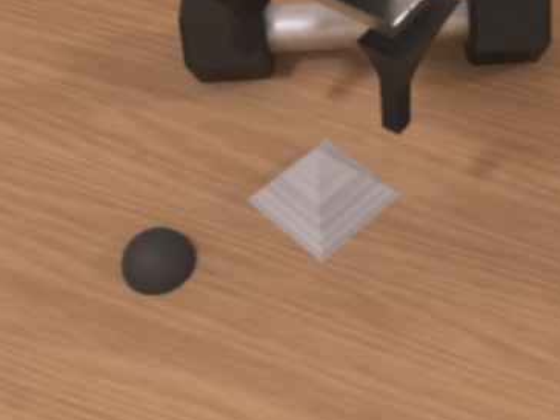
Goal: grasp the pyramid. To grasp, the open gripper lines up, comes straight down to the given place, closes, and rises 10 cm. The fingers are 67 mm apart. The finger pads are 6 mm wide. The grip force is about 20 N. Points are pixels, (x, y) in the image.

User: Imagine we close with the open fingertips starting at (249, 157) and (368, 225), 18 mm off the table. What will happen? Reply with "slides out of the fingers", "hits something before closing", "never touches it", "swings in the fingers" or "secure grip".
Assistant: slides out of the fingers
